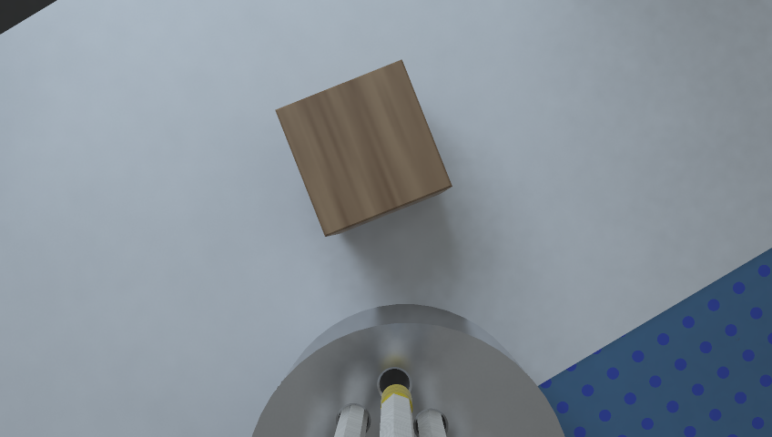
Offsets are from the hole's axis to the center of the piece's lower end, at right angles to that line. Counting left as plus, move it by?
0.7 mm

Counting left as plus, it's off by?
-0.7 mm

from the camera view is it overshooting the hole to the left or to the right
to the right
